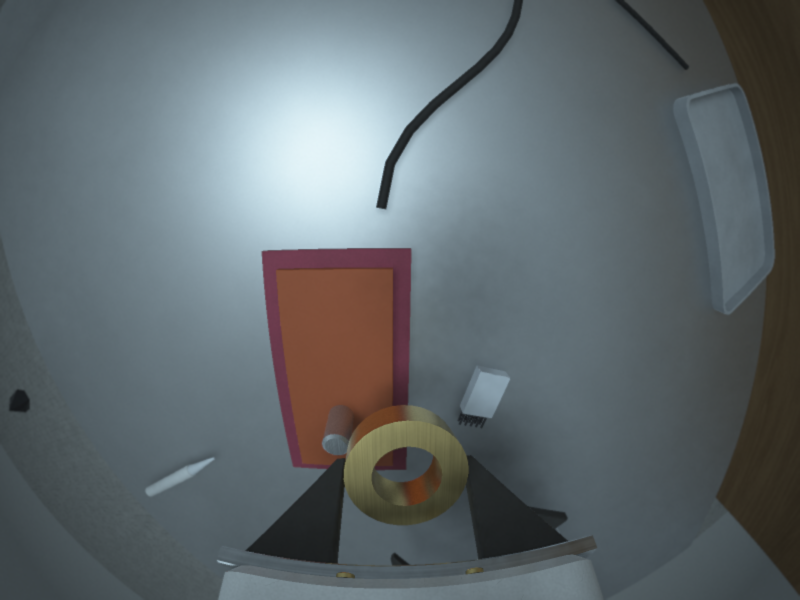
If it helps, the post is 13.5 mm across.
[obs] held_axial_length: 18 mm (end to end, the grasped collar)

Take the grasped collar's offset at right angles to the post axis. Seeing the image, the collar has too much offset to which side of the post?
The right
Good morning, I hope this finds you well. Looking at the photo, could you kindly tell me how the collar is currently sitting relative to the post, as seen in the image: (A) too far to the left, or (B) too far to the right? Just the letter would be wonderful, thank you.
B
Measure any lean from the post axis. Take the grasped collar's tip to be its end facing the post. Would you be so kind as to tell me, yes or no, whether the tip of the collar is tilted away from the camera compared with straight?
Yes
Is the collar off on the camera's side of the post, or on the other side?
the camera's side
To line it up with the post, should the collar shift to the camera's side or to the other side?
the other side
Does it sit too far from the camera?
No.
